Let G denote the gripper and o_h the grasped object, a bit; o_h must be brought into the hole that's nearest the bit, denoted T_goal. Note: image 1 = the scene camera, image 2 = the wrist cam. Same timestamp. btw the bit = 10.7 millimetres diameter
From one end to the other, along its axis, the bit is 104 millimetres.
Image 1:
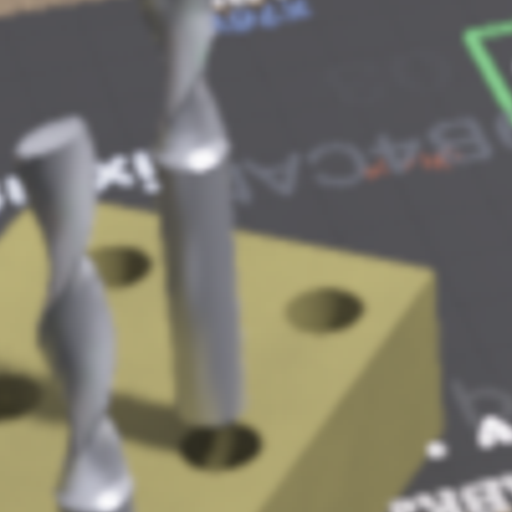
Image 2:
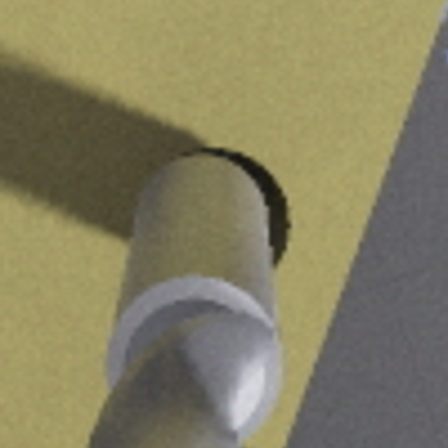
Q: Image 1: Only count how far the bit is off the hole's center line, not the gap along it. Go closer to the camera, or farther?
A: Closer.
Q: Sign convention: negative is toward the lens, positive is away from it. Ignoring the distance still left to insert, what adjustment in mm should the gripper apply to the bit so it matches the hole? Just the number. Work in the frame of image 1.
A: -1.9
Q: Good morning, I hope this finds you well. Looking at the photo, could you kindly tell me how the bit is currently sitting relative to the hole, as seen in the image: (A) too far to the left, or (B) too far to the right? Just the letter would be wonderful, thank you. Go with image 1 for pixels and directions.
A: A
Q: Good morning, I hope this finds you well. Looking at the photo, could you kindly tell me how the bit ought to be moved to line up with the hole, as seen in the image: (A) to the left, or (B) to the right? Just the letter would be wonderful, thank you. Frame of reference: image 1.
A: B
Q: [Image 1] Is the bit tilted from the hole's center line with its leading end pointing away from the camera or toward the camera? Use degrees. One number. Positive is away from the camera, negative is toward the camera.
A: -2
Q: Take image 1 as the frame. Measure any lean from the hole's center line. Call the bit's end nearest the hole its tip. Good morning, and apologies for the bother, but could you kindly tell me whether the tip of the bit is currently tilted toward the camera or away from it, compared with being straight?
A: Toward
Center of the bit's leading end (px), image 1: (212, 411)
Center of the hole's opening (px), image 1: (220, 446)
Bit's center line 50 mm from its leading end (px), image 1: (187, 123)
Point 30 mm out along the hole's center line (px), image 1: (205, 282)
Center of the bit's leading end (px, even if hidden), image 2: (201, 218)
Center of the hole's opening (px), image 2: (214, 224)
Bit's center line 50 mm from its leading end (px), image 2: (193, 385)
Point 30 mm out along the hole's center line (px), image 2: (212, 327)
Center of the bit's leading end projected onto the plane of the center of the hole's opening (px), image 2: (202, 203)
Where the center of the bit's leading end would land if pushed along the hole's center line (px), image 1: (215, 439)
